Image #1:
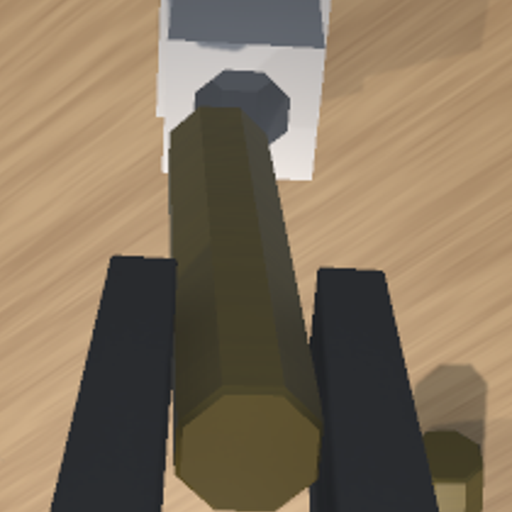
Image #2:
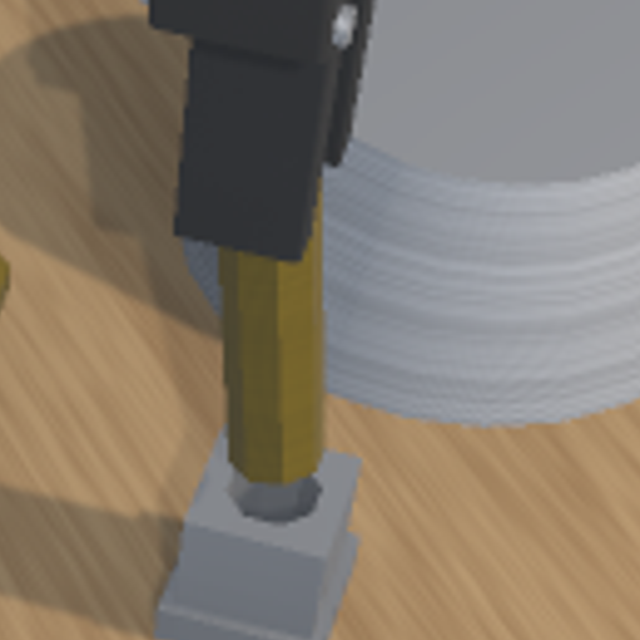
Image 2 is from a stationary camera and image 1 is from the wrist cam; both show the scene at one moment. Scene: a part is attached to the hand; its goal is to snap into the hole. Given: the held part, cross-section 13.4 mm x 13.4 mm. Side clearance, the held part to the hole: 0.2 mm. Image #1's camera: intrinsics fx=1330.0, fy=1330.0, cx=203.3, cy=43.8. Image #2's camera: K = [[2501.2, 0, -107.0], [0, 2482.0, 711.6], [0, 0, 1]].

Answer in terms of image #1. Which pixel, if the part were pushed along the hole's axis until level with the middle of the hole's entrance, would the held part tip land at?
(218, 111)

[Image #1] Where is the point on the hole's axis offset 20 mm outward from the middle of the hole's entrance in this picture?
(240, 189)

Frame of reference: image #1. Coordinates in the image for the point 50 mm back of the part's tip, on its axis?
(238, 346)

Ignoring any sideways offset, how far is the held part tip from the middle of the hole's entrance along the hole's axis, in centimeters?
1.1 cm

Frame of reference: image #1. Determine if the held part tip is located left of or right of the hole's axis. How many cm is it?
left, 0.3 cm

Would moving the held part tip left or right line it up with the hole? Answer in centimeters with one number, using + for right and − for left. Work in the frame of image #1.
0.3

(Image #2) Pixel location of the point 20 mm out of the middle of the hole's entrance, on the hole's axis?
(289, 397)

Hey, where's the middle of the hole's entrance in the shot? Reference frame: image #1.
(241, 112)

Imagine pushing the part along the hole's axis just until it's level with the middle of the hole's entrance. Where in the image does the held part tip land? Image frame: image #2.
(268, 504)

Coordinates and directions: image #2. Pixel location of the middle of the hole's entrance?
(273, 489)

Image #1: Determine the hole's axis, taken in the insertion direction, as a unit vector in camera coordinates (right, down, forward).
[0.03, -0.47, 0.88]

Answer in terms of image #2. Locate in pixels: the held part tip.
(276, 457)

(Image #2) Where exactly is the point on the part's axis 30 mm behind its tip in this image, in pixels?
(271, 297)

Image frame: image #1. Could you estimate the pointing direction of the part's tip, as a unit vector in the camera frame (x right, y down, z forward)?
[-0.03, -0.33, 0.94]

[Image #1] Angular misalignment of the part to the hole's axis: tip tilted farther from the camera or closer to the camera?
farther

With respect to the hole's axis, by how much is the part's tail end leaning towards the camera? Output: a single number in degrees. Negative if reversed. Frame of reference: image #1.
9

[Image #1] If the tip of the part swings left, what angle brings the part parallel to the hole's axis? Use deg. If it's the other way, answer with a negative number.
-4

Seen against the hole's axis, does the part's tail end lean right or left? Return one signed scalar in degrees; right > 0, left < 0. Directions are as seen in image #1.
4

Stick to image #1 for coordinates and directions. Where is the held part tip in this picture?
(217, 150)

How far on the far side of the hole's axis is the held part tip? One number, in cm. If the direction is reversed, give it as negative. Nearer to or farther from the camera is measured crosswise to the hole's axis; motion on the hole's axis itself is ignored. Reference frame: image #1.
0.0

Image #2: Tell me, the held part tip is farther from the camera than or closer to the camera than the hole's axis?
closer

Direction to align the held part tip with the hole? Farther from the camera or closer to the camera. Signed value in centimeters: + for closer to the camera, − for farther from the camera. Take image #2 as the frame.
-0.3

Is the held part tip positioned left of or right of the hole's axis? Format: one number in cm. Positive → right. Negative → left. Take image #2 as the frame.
0.0
